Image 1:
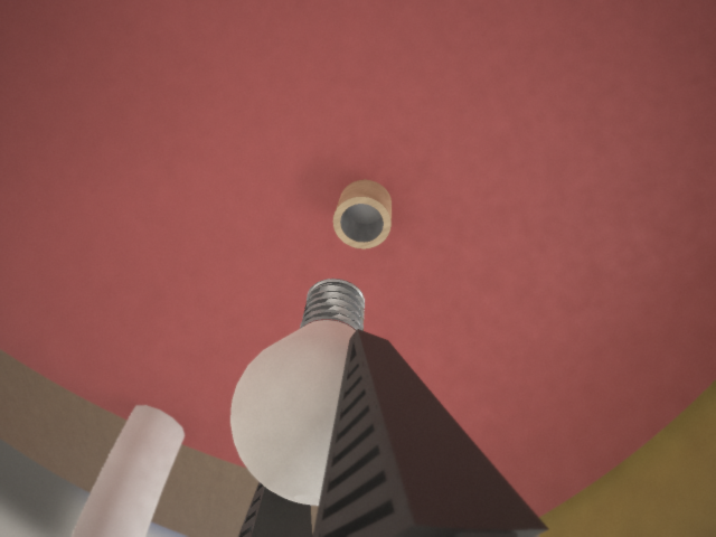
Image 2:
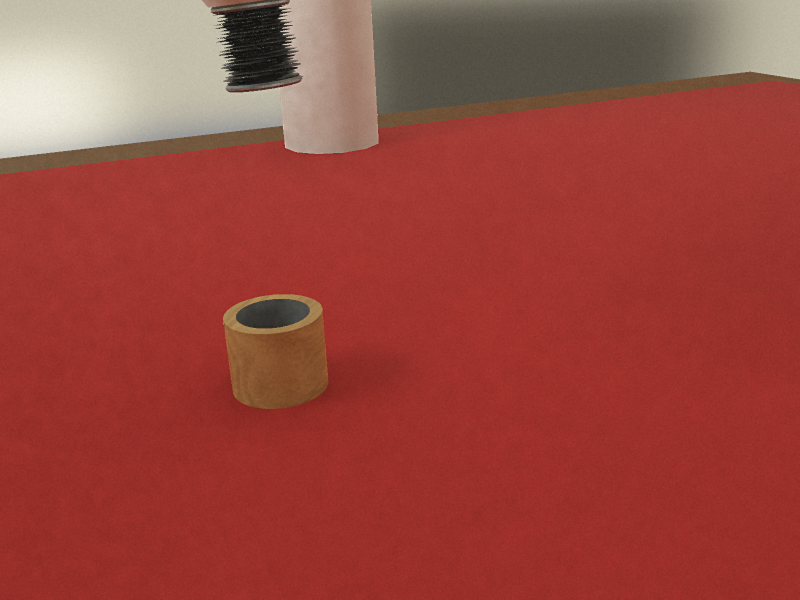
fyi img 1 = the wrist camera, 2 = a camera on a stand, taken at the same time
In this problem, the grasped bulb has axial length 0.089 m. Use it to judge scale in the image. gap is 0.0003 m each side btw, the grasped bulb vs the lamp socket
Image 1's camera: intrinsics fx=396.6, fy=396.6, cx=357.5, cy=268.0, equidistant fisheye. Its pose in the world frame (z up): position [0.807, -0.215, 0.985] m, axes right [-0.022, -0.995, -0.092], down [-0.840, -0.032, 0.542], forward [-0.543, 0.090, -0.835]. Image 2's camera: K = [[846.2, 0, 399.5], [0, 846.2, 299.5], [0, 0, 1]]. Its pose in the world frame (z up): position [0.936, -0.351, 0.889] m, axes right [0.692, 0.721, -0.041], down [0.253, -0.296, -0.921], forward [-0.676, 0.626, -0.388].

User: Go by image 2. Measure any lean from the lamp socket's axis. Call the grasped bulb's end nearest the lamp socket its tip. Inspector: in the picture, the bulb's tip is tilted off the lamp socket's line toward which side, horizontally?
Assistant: Right
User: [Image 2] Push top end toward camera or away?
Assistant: toward
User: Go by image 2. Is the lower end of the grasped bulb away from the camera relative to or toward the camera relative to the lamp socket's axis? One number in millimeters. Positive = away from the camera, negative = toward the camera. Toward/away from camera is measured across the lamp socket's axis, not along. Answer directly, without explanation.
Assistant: 0.3
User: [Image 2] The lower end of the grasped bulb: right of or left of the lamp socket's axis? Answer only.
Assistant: right
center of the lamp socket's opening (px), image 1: (361, 223)
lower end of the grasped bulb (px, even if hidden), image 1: (336, 299)
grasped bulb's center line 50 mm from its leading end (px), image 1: (322, 394)
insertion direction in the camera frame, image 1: [0.09, -0.54, 0.84]
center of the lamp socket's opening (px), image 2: (273, 313)
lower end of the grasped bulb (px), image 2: (264, 86)
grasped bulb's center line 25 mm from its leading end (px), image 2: (250, 5)
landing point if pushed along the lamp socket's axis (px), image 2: (287, 311)
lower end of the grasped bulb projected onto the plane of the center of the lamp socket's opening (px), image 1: (354, 219)
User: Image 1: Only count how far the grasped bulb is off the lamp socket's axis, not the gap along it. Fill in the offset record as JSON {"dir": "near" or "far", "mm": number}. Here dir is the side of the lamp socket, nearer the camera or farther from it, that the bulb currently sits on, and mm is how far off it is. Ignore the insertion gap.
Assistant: {"dir": "near", "mm": 1.7}
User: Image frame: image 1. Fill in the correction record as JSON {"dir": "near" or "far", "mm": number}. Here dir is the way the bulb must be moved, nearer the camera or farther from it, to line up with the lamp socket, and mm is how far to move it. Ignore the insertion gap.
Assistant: {"dir": "far", "mm": 1.7}
